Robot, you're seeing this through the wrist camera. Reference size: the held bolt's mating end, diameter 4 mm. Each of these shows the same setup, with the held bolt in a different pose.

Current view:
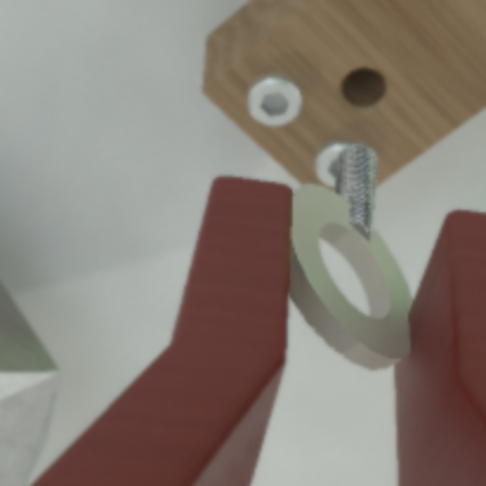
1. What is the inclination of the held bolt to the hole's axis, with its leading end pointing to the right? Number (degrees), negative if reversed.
+6
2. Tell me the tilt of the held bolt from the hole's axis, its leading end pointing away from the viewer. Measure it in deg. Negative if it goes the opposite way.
+1
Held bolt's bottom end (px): (357, 160)
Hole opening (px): (363, 89)
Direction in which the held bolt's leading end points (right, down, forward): [0.07, -0.62, 0.78]

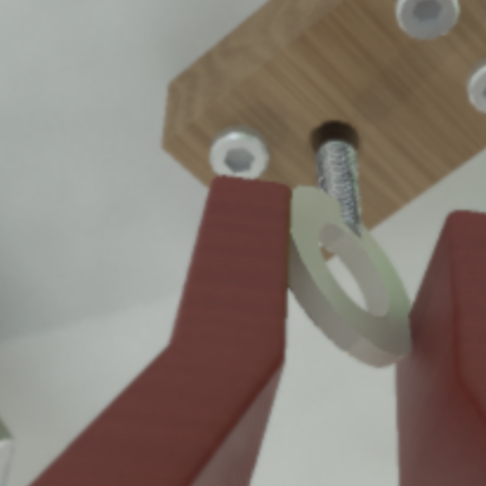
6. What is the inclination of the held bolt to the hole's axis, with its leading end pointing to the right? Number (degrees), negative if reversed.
0
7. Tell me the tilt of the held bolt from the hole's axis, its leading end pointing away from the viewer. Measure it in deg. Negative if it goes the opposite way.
0
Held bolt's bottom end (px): (336, 157)
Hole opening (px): (335, 143)
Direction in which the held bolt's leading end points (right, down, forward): [-0.04, -0.63, 0.77]
